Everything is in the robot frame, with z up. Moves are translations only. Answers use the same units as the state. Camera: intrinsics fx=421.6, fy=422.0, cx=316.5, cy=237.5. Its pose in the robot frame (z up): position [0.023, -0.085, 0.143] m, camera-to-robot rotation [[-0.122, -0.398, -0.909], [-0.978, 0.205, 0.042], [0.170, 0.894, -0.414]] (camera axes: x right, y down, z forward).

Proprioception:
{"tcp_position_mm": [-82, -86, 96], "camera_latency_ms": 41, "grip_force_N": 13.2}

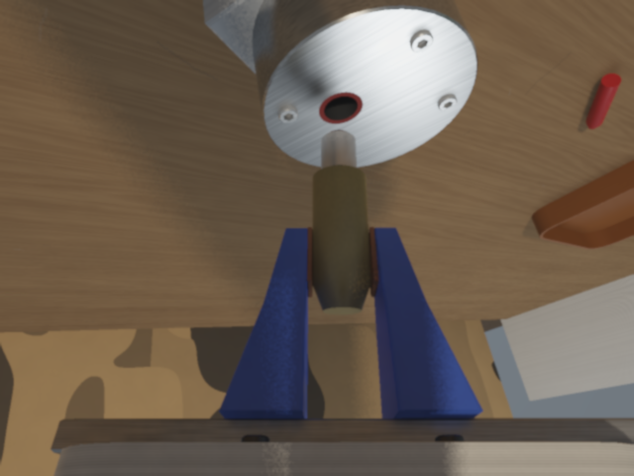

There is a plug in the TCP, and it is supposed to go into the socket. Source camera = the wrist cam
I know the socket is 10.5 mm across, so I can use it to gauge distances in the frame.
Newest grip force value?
13.2 N
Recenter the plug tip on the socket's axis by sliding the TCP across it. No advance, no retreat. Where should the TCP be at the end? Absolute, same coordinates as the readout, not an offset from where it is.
[-81, -89, 96]
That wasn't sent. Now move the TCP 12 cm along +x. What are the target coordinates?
[38, -86, 96]
